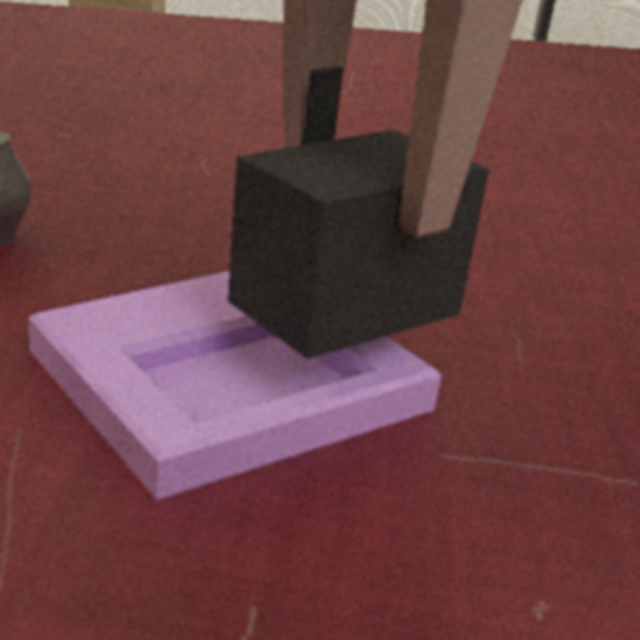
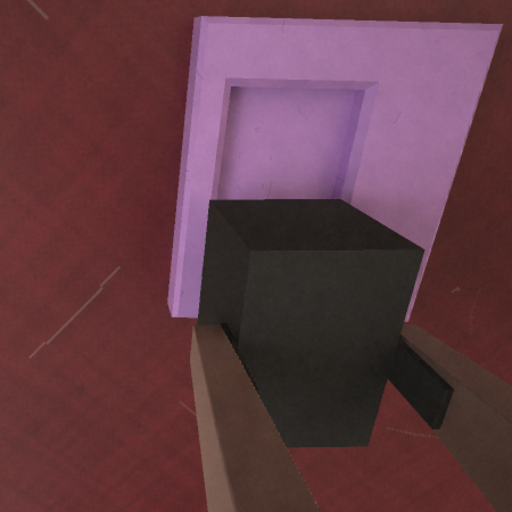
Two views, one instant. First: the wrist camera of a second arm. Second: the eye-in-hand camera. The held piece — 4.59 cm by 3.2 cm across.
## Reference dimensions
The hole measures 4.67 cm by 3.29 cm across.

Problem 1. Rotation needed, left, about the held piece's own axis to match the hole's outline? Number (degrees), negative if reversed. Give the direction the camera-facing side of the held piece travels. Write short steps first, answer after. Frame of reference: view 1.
Across its leading end, its midline runs from (265, 329) to (414, 289)
Matched to the hole, that would run from (263, 328) to (415, 289)
So it's rolled about 1° right
So: +1
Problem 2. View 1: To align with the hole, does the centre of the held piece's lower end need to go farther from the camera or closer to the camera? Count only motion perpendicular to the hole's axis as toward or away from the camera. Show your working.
View 1: leading end at (342, 308), hole at (246, 358)
View 2: leading end at (262, 286), hole at (283, 186)
Let g be the gap along the axis, d the offset away from view 1's camera, and s the offset to the right in view 1
s ≈ 21.5 mm
In view 1 it looks 14.0 mm out along the axis: 0.86 g + 0.5 d - 0.03 s = 14.0
In view 2 it looks 12.0 mm out along the axis: 0.39 g + 0.91 d - 0.1 s = 12.0
Solving: g = 10.6 mm, d = 11.0 mm
So: Closer
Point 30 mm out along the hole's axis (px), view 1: (256, 243)
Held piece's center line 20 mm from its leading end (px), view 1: (353, 230)
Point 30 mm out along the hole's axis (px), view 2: (329, 220)
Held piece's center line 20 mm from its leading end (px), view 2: (287, 321)
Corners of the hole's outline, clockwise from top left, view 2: (232, 87), (369, 90), (327, 271), (209, 269)
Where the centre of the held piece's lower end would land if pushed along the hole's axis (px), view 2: (251, 271)
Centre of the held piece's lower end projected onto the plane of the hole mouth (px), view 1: (337, 345)
